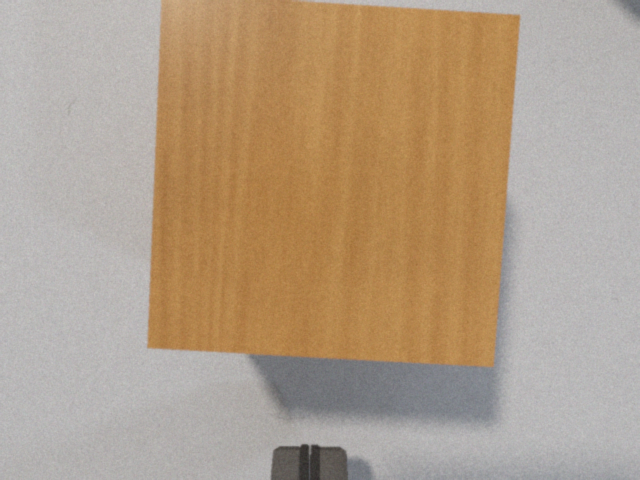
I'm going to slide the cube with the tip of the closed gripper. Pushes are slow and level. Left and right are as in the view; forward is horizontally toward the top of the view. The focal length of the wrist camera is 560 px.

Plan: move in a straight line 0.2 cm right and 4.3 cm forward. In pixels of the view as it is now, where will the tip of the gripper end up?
(321, 245)

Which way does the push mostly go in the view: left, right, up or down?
up

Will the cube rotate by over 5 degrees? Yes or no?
No

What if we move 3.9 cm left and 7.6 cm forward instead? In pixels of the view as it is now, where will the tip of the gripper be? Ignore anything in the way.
(111, 81)
